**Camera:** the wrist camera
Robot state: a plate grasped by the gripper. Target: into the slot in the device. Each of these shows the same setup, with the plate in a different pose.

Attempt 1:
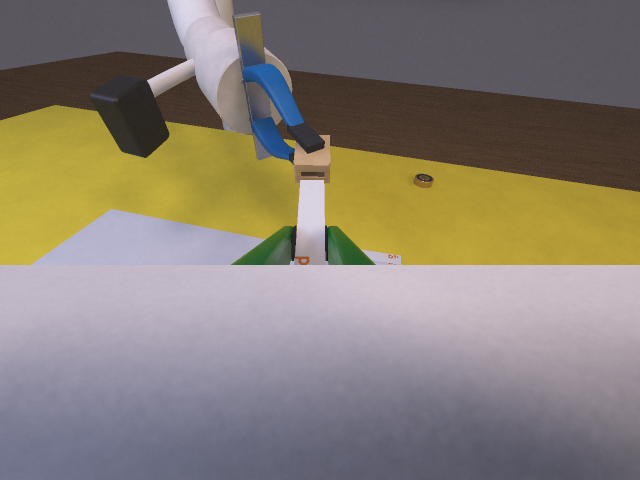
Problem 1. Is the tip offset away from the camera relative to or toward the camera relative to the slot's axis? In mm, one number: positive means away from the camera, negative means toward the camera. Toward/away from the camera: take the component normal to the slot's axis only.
0.0
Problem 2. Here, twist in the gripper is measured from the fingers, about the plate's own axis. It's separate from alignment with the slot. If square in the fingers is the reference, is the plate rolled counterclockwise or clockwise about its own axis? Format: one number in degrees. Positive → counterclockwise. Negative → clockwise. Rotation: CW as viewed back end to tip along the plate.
0
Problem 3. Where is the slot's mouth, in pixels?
(312, 174)
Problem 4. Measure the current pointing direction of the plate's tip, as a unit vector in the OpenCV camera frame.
[0.00, -0.77, 0.64]

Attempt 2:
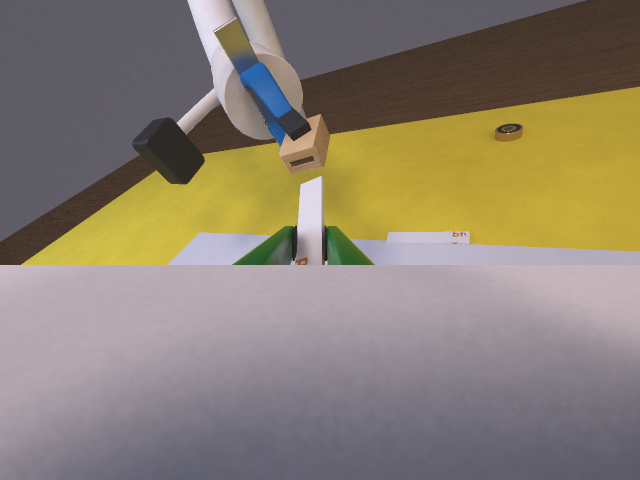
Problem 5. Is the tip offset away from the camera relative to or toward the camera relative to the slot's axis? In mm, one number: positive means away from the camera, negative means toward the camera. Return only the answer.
13.4
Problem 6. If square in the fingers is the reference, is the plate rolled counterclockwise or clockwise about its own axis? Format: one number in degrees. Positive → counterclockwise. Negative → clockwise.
27
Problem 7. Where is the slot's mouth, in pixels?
(302, 161)
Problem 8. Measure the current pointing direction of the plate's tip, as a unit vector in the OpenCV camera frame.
[0.00, -0.77, 0.64]

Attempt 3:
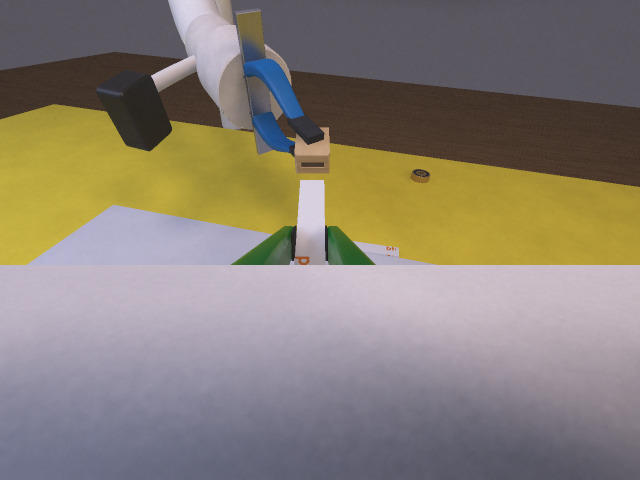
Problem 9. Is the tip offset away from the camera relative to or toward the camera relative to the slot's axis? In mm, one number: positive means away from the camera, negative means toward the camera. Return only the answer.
0.0
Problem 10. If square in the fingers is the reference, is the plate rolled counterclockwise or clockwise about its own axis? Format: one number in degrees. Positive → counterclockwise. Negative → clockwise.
0
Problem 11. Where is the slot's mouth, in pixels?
(312, 165)
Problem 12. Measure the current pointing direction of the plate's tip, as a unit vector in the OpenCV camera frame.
[0.00, -0.77, 0.64]

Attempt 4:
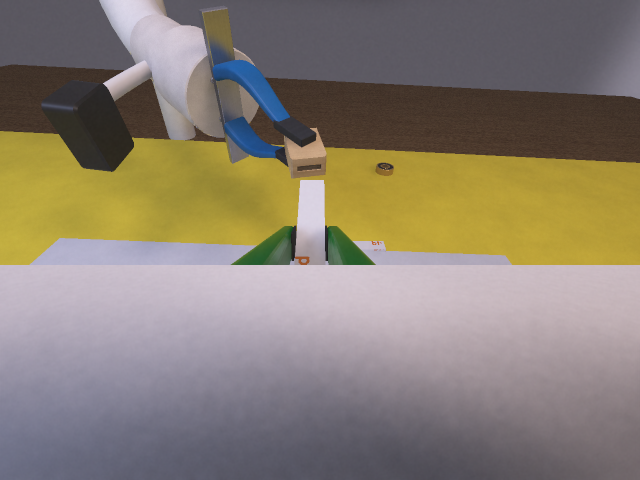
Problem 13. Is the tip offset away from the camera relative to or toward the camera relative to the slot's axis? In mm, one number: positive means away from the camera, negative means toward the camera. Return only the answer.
4.3
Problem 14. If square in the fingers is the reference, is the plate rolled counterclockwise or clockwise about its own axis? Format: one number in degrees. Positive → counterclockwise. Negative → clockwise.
0
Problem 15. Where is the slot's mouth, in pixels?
(309, 168)
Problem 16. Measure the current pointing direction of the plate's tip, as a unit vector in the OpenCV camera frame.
[0.00, -0.77, 0.64]

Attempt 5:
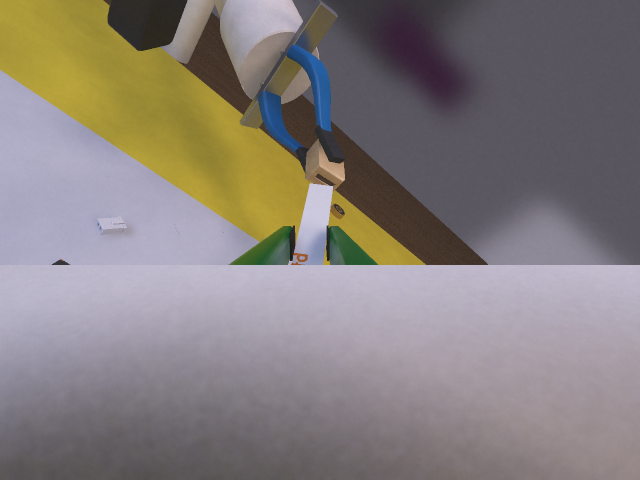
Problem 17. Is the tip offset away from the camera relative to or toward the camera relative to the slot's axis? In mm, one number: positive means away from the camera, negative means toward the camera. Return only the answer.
-10.3
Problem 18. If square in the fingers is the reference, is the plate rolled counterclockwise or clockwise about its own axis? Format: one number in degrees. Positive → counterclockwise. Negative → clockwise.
-4
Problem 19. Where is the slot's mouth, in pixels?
(325, 180)
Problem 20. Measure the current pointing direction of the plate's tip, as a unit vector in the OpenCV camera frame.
[0.11, -0.71, 0.70]

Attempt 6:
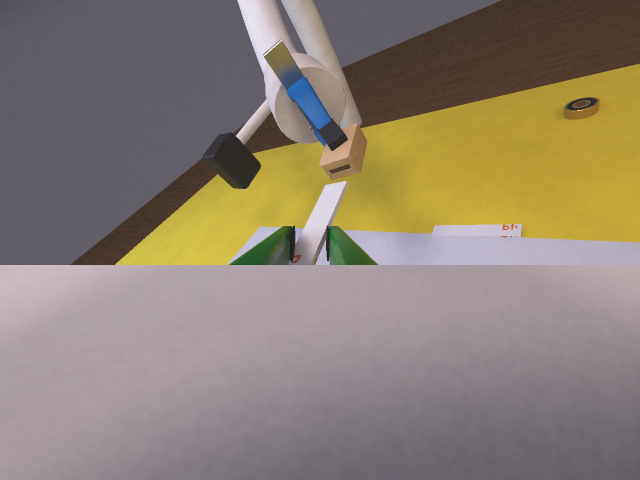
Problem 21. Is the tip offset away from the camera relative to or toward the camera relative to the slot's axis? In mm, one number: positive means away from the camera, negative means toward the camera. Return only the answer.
-2.6
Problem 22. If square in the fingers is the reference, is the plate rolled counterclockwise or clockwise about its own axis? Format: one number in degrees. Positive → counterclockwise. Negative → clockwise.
26
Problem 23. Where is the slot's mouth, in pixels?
(340, 169)
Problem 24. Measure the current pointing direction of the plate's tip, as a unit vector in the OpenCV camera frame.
[0.32, -0.72, 0.62]

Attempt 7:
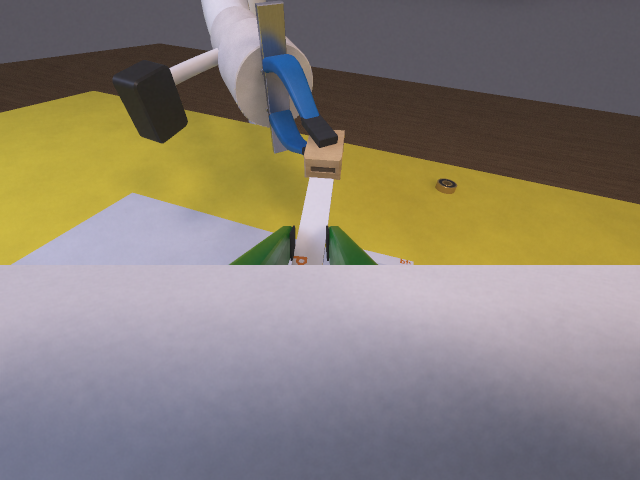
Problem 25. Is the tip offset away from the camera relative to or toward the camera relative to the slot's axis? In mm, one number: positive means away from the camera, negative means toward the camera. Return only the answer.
4.2
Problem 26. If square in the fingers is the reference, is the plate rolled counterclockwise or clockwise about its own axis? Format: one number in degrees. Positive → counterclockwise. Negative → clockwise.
0
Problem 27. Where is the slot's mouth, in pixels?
(322, 170)
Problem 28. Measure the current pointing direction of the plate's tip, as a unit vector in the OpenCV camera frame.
[0.11, -0.79, 0.61]

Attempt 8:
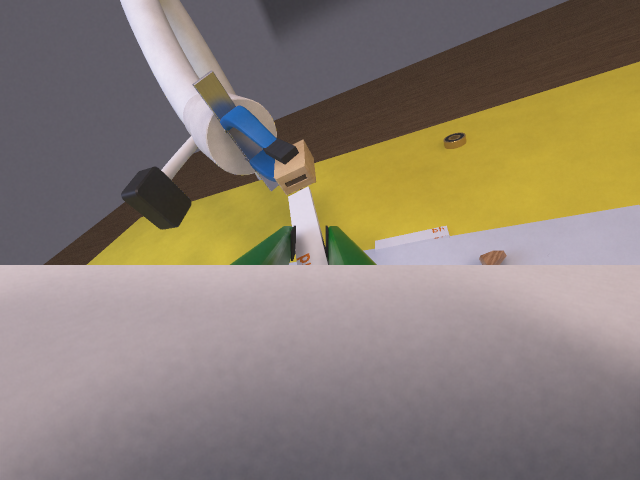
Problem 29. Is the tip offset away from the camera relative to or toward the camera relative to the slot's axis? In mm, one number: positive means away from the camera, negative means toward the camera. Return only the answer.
4.1
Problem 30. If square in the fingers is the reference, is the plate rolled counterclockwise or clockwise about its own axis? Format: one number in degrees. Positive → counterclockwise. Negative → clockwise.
25
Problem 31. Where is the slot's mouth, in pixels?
(295, 181)
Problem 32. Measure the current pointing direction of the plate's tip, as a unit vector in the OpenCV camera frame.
[-0.15, -0.63, 0.76]
